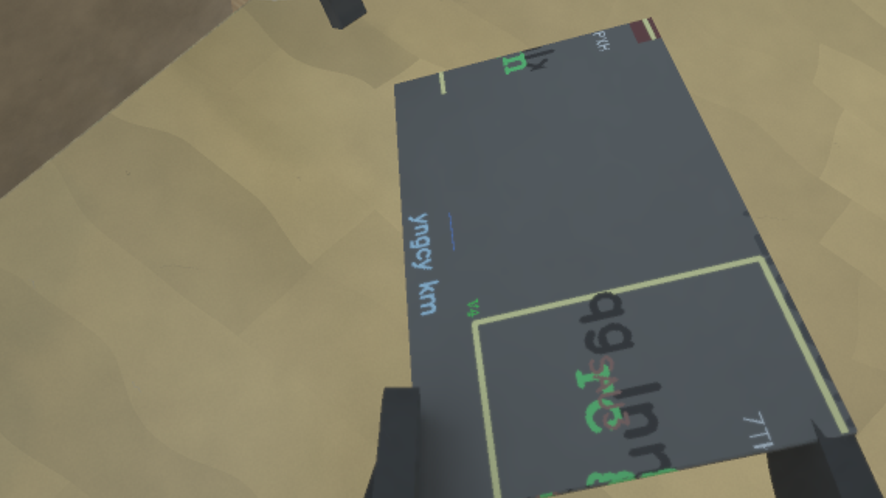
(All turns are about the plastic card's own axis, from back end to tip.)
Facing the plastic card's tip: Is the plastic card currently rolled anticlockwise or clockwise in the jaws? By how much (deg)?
clockwise, 15°
